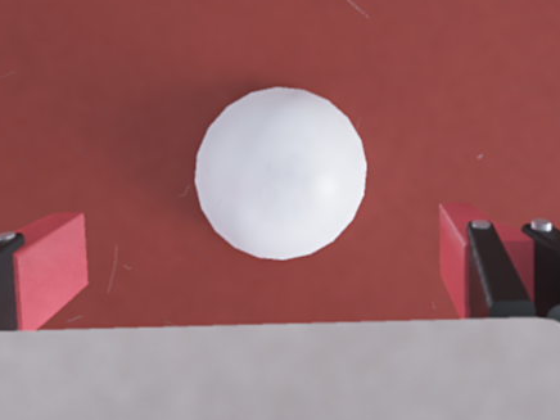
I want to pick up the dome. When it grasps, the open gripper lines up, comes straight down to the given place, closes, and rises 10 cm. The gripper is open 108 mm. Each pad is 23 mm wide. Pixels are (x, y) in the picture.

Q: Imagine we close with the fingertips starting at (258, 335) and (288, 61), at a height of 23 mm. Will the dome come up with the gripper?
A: No
